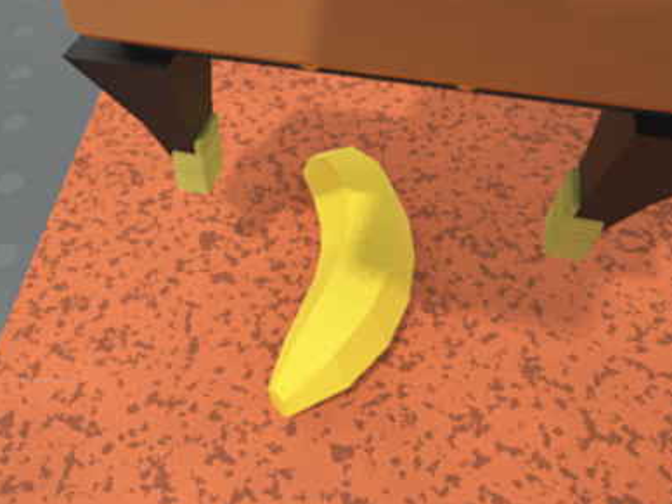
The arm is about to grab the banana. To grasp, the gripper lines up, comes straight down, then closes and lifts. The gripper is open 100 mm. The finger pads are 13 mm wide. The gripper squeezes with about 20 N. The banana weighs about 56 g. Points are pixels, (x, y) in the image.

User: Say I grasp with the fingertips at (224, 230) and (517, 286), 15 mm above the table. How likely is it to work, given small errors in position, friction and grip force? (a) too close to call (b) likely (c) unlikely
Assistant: a
